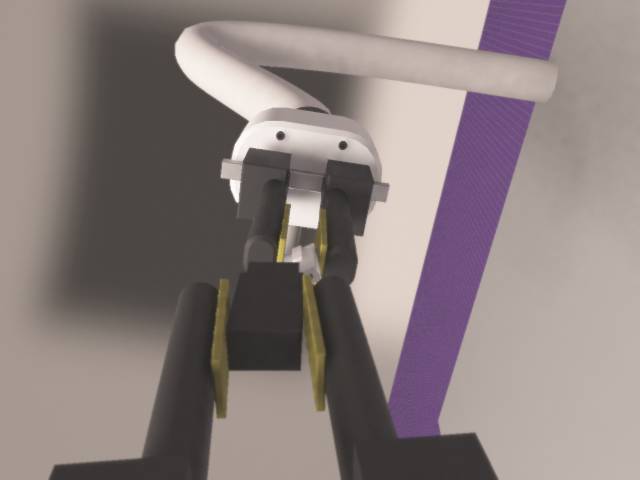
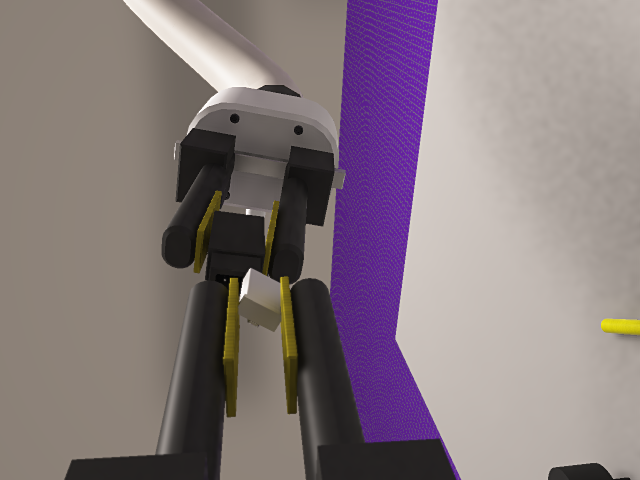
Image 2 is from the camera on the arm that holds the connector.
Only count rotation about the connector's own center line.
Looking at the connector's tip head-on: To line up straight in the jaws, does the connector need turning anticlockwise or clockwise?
Clockwise
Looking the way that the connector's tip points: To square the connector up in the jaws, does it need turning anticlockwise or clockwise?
Anticlockwise
